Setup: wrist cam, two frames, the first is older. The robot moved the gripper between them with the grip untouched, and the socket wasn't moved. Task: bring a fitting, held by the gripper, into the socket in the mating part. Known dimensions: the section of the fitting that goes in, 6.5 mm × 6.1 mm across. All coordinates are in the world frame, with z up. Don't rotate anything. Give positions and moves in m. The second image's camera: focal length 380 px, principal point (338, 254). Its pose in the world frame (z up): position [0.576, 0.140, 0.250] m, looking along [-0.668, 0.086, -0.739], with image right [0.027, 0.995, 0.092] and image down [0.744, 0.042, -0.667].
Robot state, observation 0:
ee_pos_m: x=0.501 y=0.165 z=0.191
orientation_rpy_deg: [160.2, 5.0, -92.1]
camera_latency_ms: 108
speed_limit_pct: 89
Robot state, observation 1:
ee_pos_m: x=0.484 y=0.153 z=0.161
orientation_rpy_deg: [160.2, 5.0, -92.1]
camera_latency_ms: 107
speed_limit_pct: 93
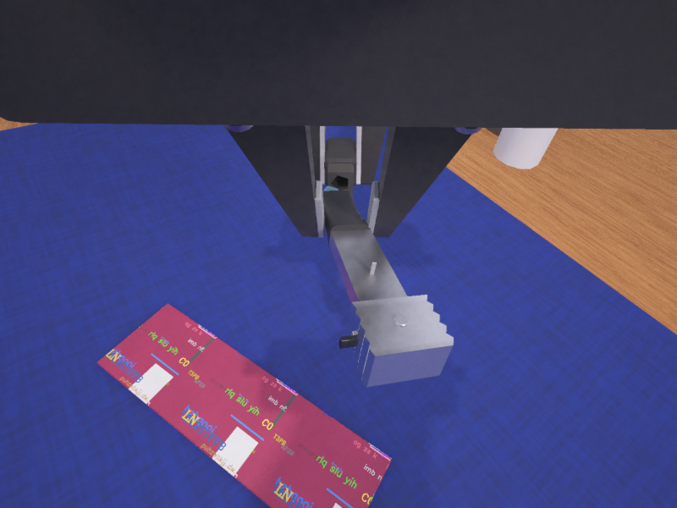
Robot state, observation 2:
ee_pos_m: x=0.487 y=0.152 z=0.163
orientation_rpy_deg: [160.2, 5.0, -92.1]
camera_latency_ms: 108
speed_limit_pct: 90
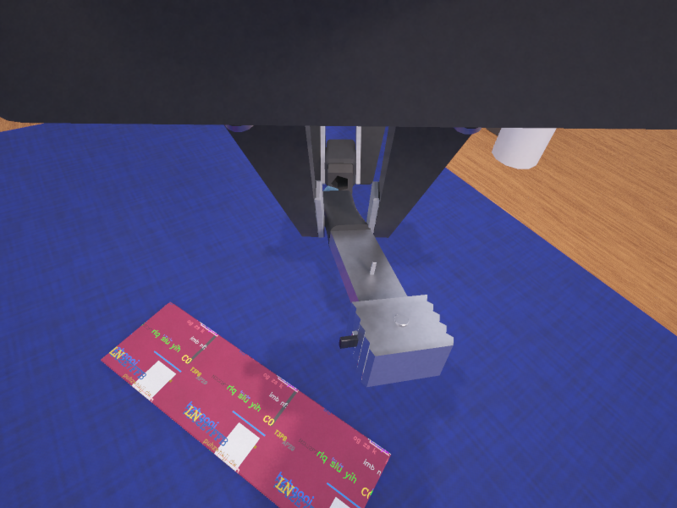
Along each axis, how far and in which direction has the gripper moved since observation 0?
x=-0.014 y=-0.013 z=-0.028
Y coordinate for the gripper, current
0.152 m
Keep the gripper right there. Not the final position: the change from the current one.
x=0.000 y=0.000 z=0.000
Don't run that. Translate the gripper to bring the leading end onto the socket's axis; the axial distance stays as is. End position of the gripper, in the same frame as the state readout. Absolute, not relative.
x=0.487 y=0.156 z=0.162
